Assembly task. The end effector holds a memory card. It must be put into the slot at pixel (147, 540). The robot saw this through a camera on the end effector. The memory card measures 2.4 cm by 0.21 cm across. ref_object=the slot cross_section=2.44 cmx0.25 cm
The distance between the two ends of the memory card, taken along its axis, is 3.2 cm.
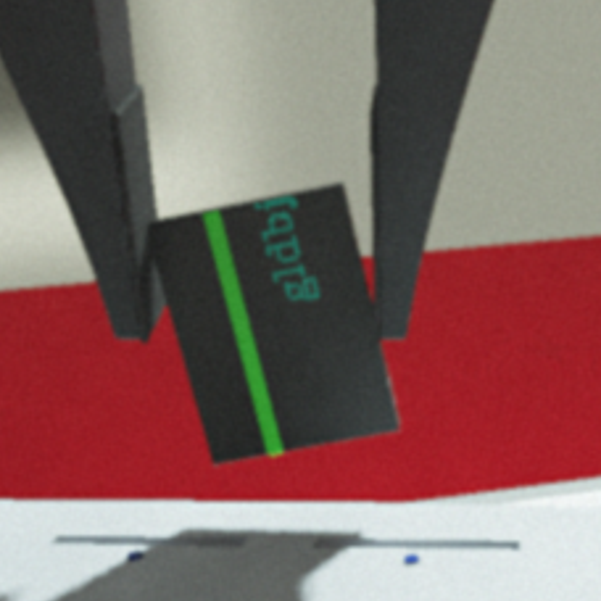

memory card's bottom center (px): (306, 445)
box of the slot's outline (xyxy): [47, 534, 248, 546]
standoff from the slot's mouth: 8.2 mm
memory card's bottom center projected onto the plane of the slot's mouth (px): (312, 505)
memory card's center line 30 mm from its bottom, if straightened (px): (287, 211)

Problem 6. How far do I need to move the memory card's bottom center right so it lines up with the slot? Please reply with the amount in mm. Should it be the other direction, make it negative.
-20.4

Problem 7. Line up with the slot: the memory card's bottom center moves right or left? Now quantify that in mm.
left, 20.4 mm

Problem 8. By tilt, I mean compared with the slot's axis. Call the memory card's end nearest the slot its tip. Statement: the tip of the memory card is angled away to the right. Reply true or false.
true

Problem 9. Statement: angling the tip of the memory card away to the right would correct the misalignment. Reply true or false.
false

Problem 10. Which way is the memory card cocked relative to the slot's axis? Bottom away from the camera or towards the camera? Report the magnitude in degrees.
away, 1 degree

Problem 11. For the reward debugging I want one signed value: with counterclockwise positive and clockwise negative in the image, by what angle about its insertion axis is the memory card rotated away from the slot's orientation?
7°

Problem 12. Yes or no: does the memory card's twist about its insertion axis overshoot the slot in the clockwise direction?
No

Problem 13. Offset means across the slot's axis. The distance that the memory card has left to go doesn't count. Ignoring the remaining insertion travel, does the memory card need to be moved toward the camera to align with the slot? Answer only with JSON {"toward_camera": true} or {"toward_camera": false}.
{"toward_camera": true}

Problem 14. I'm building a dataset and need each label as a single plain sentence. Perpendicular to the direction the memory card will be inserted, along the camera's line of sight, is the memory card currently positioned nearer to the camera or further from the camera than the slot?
It is positioned further from the camera.
